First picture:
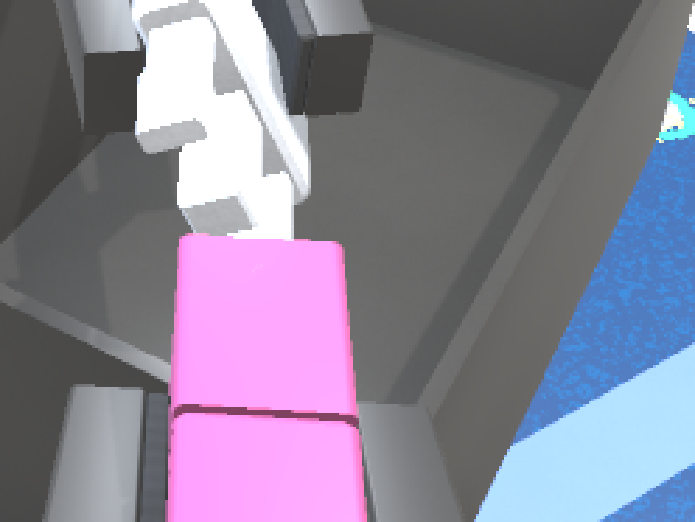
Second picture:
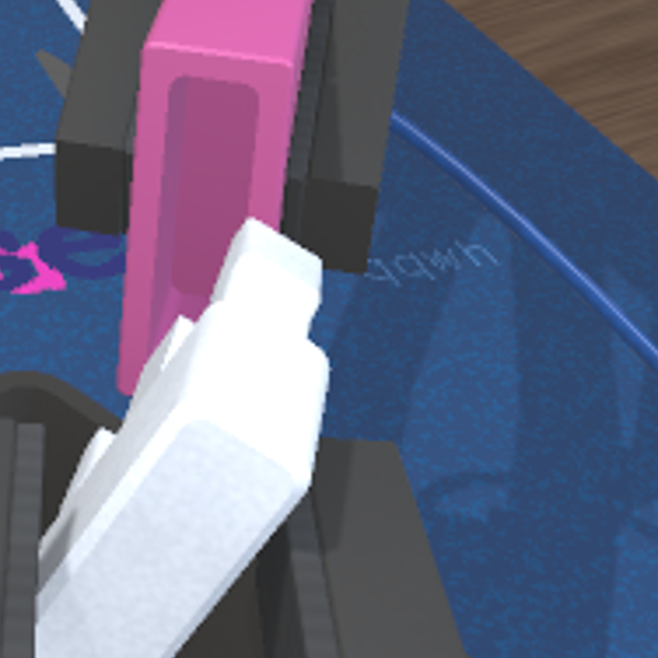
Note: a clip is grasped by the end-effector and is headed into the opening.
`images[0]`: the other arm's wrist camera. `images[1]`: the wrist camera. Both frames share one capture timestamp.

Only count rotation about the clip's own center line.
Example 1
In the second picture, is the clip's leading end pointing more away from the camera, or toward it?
Away

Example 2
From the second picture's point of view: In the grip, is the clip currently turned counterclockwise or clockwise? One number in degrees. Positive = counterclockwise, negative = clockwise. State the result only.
-25
